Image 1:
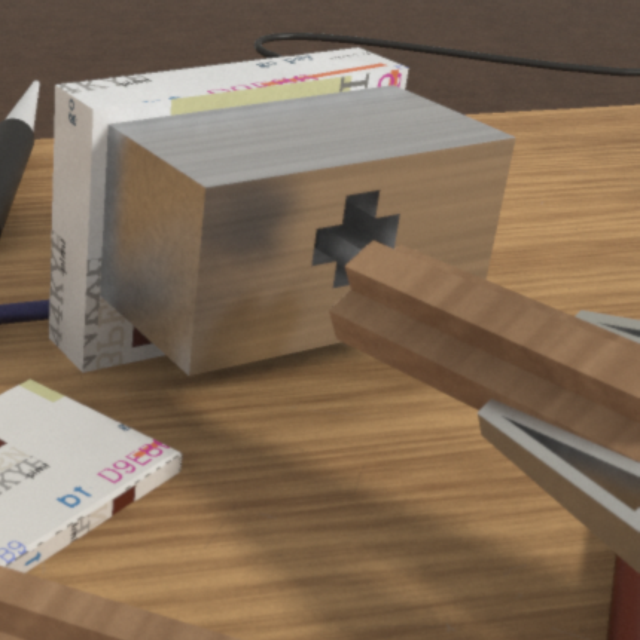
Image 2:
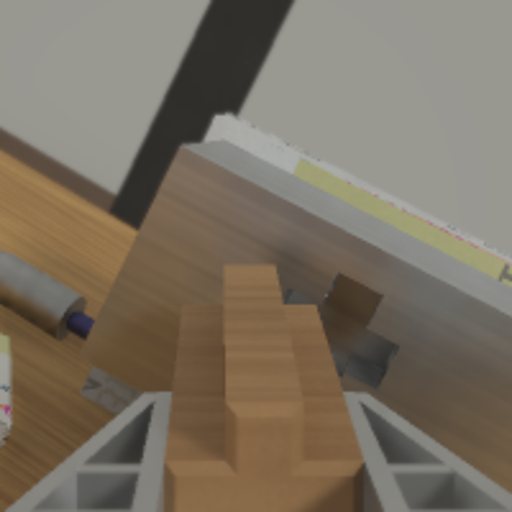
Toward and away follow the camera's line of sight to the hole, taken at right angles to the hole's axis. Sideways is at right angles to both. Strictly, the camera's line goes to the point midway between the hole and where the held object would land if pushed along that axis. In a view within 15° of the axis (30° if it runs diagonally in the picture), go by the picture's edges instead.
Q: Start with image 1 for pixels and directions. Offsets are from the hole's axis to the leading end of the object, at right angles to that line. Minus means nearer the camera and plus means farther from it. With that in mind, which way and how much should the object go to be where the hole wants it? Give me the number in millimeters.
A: +7.4 mm

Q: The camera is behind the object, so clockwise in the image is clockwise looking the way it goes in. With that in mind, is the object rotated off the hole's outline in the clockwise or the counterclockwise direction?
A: It's rotated off in the counterclockwise direction.

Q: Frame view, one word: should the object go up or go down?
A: up

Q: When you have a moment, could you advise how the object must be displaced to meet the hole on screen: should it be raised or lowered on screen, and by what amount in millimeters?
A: Raised, 5.8 mm

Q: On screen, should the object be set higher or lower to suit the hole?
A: higher

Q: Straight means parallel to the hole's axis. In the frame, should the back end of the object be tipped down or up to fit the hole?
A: down

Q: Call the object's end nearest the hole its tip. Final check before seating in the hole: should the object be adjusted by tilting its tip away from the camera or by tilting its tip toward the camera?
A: It should be adjusted by tilting its tip 9.7° away from the camera.
